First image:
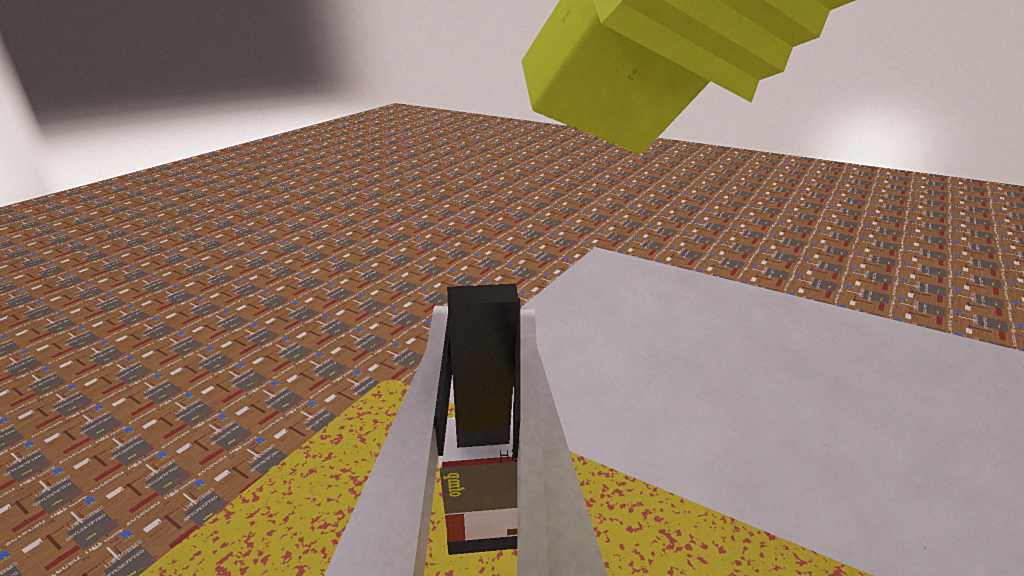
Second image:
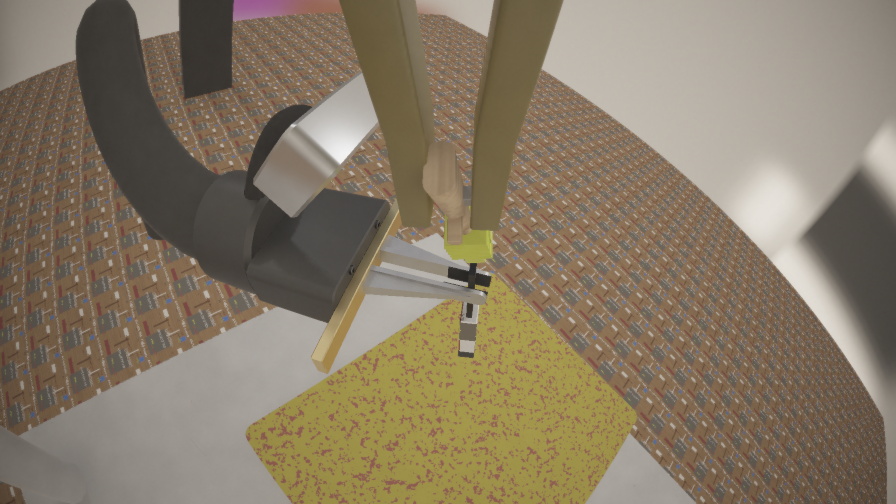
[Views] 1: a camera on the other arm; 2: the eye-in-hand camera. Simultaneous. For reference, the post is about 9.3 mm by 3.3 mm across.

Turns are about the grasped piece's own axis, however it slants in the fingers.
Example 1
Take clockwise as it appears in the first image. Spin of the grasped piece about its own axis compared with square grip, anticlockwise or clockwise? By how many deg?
Anticlockwise, 2 degrees

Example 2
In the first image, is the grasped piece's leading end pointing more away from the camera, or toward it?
Away

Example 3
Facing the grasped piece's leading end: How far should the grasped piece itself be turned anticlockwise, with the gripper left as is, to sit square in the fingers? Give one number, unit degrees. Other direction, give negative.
2

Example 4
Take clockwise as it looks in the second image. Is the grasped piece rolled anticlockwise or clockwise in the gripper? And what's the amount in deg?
Anticlockwise, 2 degrees
